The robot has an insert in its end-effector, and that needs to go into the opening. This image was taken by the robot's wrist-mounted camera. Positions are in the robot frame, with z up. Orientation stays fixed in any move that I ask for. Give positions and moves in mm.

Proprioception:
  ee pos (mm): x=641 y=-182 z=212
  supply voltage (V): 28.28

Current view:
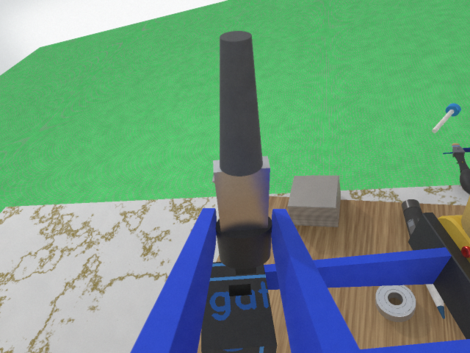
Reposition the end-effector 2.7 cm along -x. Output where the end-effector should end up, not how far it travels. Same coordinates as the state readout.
x=614 y=-182 z=212
